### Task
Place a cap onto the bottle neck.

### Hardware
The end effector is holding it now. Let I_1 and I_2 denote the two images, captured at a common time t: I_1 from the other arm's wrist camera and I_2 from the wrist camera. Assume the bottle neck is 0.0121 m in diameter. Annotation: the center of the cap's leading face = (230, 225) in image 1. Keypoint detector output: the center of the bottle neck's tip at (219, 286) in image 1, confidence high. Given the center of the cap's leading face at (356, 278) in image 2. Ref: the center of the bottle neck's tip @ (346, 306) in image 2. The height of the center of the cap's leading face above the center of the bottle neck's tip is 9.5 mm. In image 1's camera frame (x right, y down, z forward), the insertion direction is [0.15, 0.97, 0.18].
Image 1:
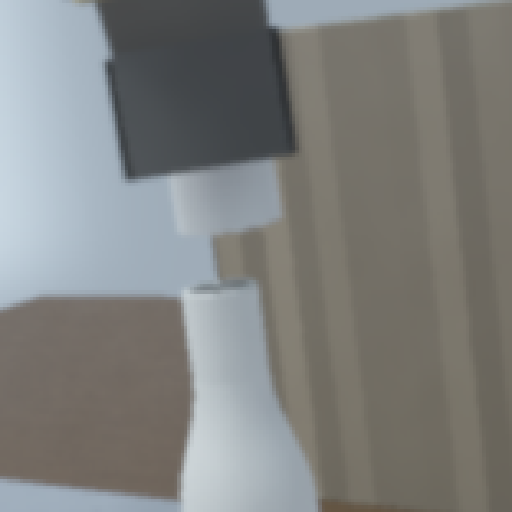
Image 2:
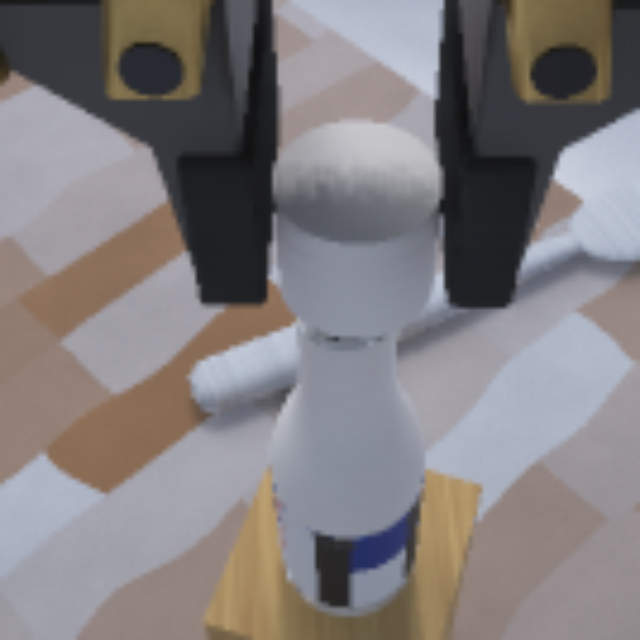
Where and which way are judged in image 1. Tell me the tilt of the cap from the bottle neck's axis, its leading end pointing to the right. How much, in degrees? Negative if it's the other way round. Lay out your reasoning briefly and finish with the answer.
Leading end at (230, 225)
10 mm back along its center line: (220, 163)
If it were straight, that would be at (221, 163)
The difference has a component of 1.7 px to the left
At about 6.38 px/mm, that's 1.7 / 6.38 = 0.3 mm
Its top leans asin(0.3 / 10) = 2° that way, so its leading end points to the right
=> +2
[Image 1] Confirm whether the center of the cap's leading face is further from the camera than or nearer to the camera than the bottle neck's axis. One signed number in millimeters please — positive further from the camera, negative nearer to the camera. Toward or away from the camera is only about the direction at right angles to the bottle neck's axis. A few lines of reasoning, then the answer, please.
Image 1: leading end at (230, 225), bottle neck at (219, 286)
Image 2: leading end at (356, 278), bottle neck at (346, 306)
Let g be the gap along the axis, d the offset away from image 1's camera, and s the offset to the right in image 1
s ≈ 3.1 mm
In image 1 it looks 9.5 mm out along the axis: 0.98 g + 0.18 d = 9.5
In image 2 it looks 1.1 mm across the axis (right is positive): 1.0 d + 0.04 s = 1.1
Solving: g = 9.5 mm, d = 1.0 mm
=> +1.0
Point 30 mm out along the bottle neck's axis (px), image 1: (193, 100)
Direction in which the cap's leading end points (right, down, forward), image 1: [0.17, 0.97, 0.18]
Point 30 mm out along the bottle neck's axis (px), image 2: (345, 121)
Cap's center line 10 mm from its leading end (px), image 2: (356, 216)
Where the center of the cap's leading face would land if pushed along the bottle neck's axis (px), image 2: (356, 327)
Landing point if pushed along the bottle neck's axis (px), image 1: (238, 283)
